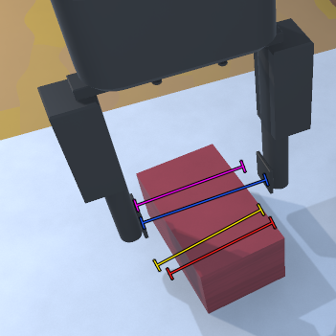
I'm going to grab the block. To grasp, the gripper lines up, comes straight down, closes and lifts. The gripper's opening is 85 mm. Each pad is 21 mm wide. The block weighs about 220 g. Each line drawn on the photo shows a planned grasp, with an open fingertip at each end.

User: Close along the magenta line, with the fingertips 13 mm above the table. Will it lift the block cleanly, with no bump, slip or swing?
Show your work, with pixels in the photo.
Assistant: Open fingertips: (136, 205) and (243, 166)
Way in: clear.
The fingers overlap it by 28 mm from their tips.
Width at the pads: 57 mm
Once gripped, the pads press on it head-on.
Weight: about 220 g
Center of mass: (210, 225), 47 mm horizontally from the middle of where it's gripped
The pads can hold that.
Answer: Yes.
